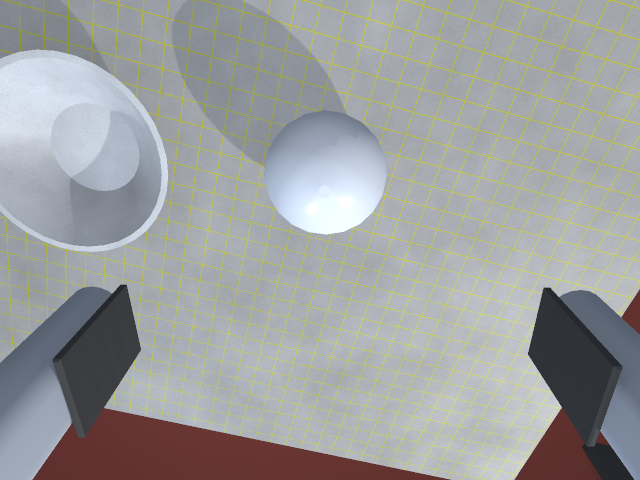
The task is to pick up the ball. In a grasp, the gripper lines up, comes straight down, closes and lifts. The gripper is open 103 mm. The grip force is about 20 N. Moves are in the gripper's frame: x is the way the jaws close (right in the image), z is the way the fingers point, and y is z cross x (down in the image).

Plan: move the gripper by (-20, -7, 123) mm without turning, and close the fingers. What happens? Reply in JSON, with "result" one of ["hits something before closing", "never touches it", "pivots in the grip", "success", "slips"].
{"result": "success"}

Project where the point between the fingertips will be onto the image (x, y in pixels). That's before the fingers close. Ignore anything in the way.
(293, 170)

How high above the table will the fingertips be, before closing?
40 mm
